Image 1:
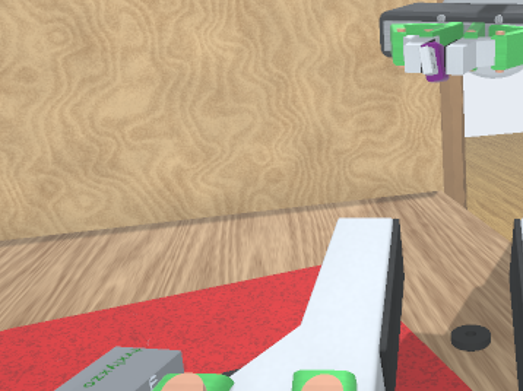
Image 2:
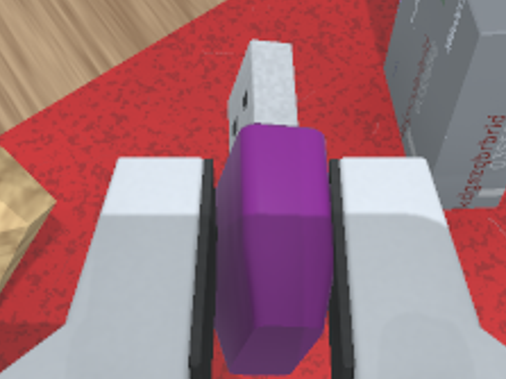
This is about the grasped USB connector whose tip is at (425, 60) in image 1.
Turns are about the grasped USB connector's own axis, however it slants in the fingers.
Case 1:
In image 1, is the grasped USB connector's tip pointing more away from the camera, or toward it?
Toward
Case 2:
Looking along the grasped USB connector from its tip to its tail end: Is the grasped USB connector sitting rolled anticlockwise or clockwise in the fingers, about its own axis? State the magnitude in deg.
Anticlockwise, 14 degrees
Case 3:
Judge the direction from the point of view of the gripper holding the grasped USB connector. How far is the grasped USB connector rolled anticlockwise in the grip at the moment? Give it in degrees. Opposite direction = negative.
-14
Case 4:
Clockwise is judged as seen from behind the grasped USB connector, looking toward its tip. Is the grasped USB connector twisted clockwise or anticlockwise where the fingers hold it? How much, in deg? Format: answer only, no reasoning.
Clockwise, 14 degrees
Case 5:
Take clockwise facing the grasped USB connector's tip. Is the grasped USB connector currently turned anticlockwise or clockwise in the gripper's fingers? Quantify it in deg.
Anticlockwise, 14 degrees
